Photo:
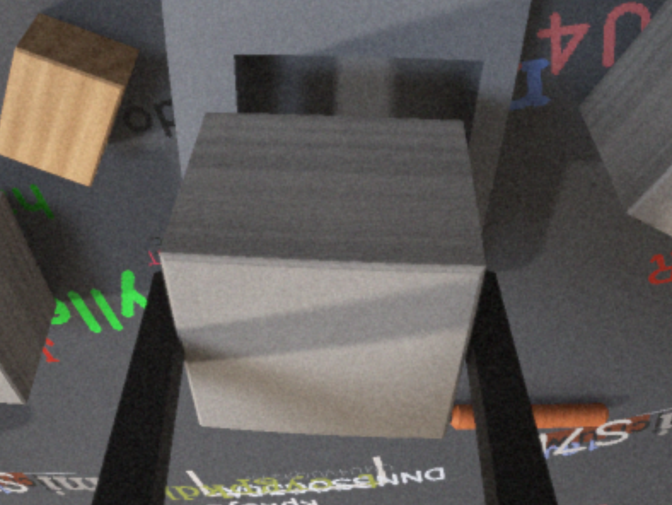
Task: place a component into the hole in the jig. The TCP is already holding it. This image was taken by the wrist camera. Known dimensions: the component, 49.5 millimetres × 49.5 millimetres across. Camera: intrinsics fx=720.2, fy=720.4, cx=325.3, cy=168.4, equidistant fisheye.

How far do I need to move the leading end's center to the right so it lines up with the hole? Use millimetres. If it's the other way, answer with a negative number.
+4.9

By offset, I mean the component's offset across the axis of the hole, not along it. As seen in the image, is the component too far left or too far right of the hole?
Too far left

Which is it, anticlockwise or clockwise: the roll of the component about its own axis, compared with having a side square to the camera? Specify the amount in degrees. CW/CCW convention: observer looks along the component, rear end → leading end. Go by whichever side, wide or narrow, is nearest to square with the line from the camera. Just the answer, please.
3° anticlockwise

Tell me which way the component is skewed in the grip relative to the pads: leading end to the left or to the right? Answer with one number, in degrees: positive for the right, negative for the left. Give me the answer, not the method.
+3

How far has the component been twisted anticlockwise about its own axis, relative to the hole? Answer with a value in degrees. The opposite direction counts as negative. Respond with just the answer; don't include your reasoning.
+1

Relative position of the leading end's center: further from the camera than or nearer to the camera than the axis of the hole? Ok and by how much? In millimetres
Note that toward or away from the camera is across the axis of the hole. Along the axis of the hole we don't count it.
4.7 mm further

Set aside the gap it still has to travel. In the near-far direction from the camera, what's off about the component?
It's too far from the camera.

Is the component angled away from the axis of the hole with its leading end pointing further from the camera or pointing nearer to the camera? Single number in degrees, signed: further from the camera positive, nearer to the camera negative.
+2

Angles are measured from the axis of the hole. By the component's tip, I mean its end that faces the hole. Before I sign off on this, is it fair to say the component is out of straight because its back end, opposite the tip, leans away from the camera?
No

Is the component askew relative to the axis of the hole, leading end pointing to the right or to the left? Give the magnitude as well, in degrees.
3° right

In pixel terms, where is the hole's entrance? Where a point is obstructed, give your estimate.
[353, 155]

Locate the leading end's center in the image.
[332, 210]

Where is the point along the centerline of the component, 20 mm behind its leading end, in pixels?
[327, 279]

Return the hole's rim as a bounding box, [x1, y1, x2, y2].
[233, 54, 483, 237]

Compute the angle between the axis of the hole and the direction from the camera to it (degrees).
39

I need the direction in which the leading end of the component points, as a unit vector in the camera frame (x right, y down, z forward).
[0.06, -0.62, 0.79]

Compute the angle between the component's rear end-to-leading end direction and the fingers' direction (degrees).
4

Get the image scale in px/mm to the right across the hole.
4.5

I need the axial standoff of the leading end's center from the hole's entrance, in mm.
12.7

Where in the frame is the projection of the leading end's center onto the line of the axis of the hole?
[355, 193]

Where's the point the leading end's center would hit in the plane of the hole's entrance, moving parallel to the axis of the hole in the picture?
[332, 172]
